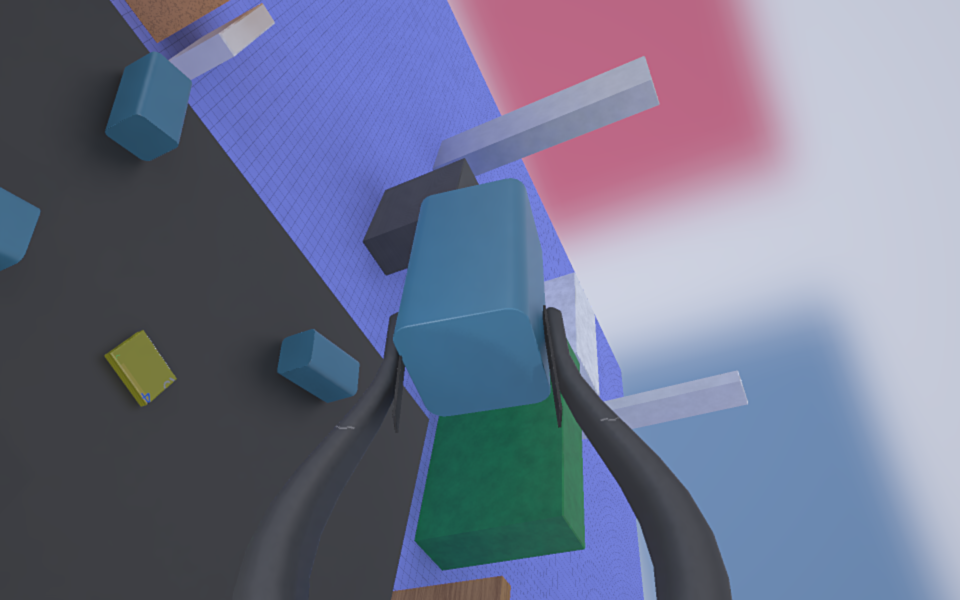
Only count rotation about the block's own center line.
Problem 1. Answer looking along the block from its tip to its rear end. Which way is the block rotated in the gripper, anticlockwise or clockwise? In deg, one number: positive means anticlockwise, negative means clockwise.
-14
